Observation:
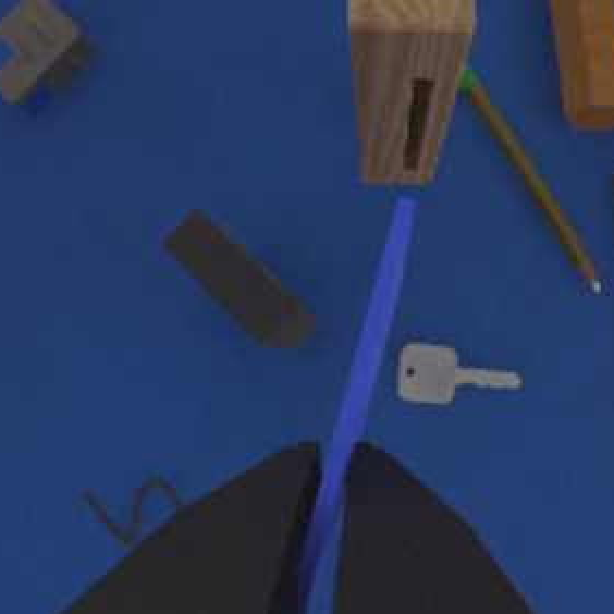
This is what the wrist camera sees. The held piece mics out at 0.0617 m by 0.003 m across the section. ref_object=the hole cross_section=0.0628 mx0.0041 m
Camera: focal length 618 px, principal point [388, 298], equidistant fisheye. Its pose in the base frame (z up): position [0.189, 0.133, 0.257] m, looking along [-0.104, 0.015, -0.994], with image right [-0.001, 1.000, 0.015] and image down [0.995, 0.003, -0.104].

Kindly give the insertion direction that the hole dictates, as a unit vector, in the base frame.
[-1.00, 0.00, 0.00]
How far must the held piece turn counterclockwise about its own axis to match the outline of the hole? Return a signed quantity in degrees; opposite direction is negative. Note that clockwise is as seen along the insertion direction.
0
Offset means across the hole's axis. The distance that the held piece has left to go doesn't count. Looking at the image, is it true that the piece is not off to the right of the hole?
Yes
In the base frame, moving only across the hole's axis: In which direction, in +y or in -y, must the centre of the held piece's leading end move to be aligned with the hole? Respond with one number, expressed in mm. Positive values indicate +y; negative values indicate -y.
+4
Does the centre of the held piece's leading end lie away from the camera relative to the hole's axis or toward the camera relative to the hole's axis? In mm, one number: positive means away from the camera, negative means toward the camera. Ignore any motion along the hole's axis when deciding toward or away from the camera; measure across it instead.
-7
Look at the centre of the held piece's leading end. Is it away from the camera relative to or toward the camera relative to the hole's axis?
Toward
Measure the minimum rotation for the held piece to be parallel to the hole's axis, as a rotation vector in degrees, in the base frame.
[0, 7, 15]
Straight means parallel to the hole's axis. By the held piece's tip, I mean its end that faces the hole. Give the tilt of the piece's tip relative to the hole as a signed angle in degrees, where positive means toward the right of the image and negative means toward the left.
+14°
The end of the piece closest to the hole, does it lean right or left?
It leans right.
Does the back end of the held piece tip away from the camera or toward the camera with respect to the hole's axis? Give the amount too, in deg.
8° toward
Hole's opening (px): [414, 134]
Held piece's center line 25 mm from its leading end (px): [371, 354]
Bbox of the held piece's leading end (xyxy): [390, 195, 415, 284]
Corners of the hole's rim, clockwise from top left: [413, 79], [433, 80], [415, 172], [402, 172]
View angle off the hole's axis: 69°
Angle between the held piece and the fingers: 61°
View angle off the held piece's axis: 72°
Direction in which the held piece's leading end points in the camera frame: [0.25, -0.94, 0.22]
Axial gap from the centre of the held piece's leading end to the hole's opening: 31 mm
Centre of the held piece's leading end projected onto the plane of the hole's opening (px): [399, 124]
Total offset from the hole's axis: 8 mm
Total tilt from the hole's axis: 16°
